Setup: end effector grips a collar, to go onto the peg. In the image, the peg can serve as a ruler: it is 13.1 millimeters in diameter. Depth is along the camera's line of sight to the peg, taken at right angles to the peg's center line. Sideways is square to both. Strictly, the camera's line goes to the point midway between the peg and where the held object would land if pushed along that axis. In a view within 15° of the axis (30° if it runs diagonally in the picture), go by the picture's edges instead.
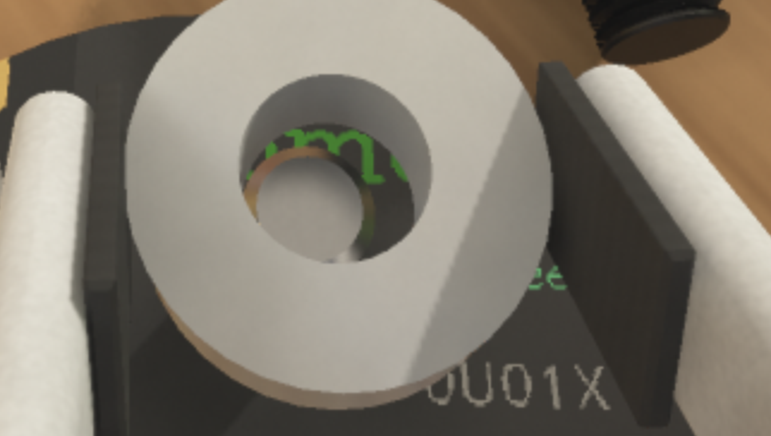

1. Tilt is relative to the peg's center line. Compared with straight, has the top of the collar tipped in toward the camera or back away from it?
It has tipped 2 degrees in toward the camera.
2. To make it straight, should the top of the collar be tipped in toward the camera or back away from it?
It should be tipped 2 degrees back away from the camera.
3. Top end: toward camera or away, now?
toward
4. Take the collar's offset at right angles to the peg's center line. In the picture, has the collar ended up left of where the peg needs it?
No
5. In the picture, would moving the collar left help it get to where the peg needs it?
Yes
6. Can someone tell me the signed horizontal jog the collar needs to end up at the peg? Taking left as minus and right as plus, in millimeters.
-1 mm
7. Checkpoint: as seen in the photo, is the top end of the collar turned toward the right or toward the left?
left
